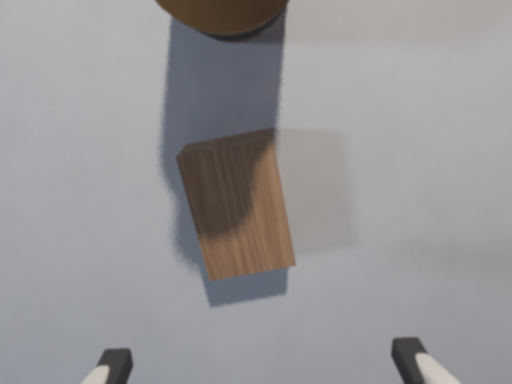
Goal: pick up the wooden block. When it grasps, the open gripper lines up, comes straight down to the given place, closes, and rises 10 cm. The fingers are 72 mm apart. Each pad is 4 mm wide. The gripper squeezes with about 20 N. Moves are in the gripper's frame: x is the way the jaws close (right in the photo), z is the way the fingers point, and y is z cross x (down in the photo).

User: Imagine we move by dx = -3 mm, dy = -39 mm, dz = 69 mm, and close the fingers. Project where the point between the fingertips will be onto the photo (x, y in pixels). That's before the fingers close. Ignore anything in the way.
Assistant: [248, 157]

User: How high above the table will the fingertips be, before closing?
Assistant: 6 mm

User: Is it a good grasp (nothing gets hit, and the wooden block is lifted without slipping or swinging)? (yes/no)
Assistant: yes
